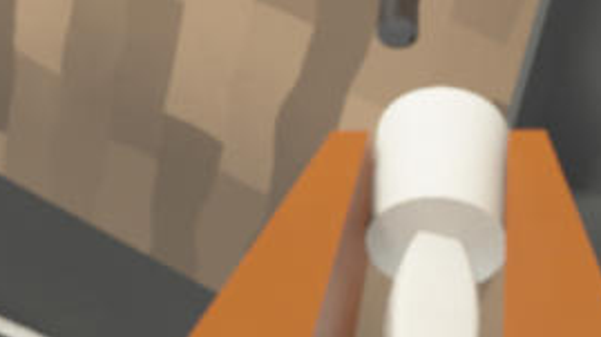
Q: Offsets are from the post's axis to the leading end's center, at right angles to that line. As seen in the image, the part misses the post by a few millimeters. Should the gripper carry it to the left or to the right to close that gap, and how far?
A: To the left, 5.9 mm
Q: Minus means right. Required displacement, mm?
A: 5.9 mm
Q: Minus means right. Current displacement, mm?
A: -5.9 mm
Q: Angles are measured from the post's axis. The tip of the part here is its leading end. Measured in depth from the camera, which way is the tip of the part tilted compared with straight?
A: Away from the camera
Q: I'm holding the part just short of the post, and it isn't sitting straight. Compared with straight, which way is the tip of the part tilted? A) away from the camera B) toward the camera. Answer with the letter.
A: A
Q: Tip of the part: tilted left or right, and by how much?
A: Right by 2.2°
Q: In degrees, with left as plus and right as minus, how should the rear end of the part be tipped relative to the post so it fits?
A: -2.2°
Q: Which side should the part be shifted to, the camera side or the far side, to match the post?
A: The camera side, 1.5 mm.
